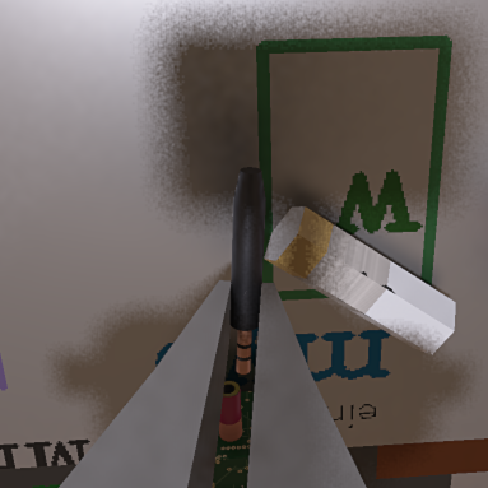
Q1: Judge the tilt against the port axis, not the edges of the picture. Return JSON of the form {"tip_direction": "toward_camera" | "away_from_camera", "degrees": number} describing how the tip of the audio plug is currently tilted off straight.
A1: {"tip_direction": "toward_camera", "degrees": 4}
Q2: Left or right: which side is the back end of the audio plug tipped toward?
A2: Right
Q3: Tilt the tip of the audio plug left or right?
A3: Right
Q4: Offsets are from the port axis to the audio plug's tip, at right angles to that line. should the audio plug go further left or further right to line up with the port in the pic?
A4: further left
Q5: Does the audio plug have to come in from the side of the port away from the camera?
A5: No
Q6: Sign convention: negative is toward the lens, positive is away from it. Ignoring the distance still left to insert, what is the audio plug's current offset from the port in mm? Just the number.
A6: -6
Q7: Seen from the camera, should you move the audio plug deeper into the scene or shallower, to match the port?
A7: Deeper
